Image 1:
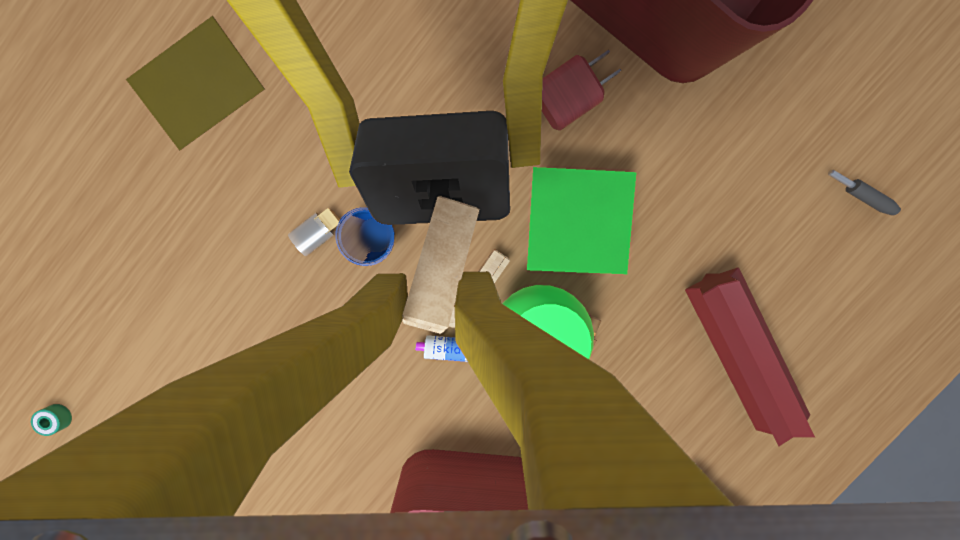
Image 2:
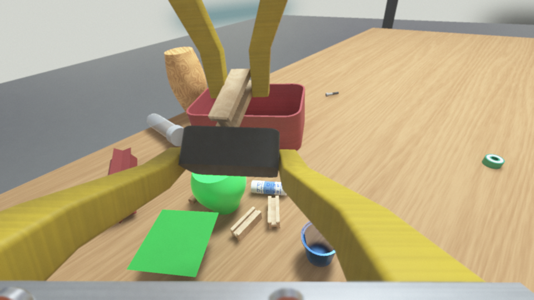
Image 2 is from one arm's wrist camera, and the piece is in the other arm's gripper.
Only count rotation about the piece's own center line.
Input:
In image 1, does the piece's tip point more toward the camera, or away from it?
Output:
away
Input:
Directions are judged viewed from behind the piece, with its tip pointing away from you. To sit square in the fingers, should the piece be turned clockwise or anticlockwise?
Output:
anticlockwise
